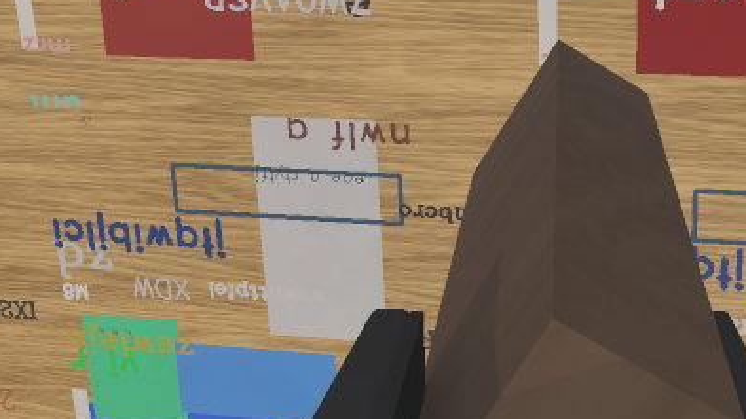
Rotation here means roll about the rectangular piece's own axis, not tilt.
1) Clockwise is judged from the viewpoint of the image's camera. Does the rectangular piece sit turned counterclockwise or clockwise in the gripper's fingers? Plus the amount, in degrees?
Clockwise, 31.4 degrees

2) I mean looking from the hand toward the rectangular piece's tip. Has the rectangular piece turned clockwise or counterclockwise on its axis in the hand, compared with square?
Clockwise

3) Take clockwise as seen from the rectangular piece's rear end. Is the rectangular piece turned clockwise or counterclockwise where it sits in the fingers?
Clockwise

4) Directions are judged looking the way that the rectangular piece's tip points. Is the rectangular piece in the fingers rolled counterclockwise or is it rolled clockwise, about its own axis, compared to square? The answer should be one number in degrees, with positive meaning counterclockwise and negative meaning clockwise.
-31.4
